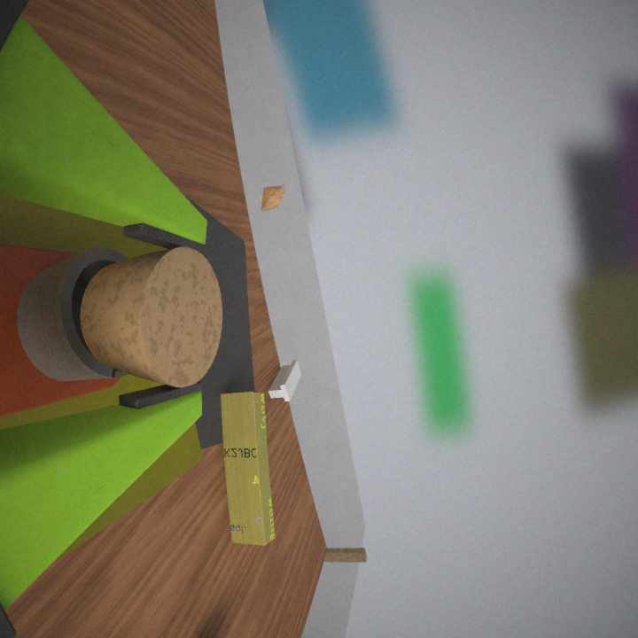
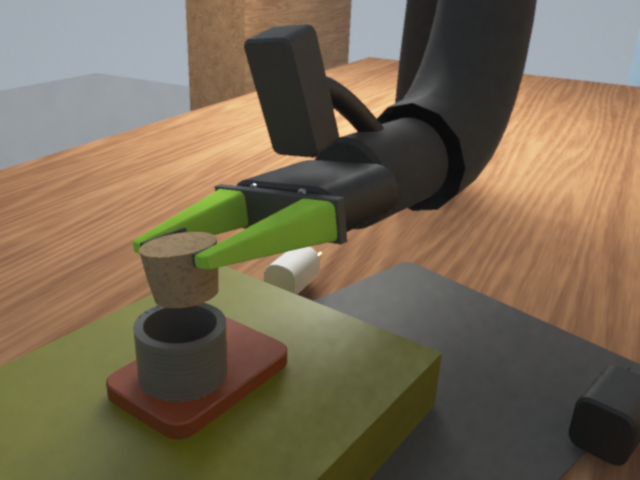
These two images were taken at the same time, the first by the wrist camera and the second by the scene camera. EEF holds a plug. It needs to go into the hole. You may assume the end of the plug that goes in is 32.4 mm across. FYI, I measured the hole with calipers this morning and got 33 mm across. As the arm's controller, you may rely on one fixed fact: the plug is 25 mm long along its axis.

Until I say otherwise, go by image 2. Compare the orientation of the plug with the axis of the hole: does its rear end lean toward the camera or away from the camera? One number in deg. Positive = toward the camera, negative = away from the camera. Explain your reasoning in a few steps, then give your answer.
Leading end at x=186, y=294
20 mm back along its center line: x=179, y=253
If it were straight, that would be at x=184, y=255
The difference has a component of 2.6 px away from the camera
At about 0.97 px/mm, that's 2.6 / 0.97 = 2.7 mm
Its rear end leans asin(2.7 / 20) = 8° that way, so its leading end points toward the camera
Final answer: -8
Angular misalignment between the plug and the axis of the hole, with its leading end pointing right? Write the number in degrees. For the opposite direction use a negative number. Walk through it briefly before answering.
Leading end at x=186, y=294
20 mm back along its center line: x=179, y=253
If it were straight, that would be at x=184, y=255
The difference has a component of 4.7 px left
At about 2.29 px/mm, that's 4.7 / 2.29 = 2.1 mm
Its rear end leans asin(2.1 / 20) = 6° that way, so its leading end points right
Final answer: 6
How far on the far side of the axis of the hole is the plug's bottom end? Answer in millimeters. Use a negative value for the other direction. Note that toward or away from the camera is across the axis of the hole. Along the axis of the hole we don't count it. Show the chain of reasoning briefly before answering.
Image 2: leading end at x=186, y=294, hole at x=180, y=323
Image 1: leading end at x=119, y=315, hole at x=112, y=311
Let g be the gap along the axis, d the offset away from image 2's camera, and s the offset to the right in image 2
s ≈ 3.6 mm
In image 2 it looks 12.6 mm out along the axis: 0.85 g + 0.52 d = 12.6
In image 1 it looks 1.8 mm out along the axis: 0.69 g - 0.55 d - 0.47 s = 1.8
Solving: g = 10.6 mm, d = 6.9 mm
Final answer: 6.9
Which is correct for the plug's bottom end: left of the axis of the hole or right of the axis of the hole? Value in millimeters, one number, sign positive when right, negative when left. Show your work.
Leading end at x=186, y=294, hole at x=180, y=323
Gap along the axis ≈ 10.6 mm
Pushed straight in, it lands at x=187, y=314
Its miss has a component of 8.0 px right
Scale that way ≈ 2.23 px/mm
Offset = 8.0 / 2.23 = 3.6 mm
Final answer: 3.6
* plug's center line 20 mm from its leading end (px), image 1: x=173, y=316
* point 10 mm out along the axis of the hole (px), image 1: x=133, y=305
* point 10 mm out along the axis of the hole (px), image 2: x=179, y=304
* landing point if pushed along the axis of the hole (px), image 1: x=96, y=320
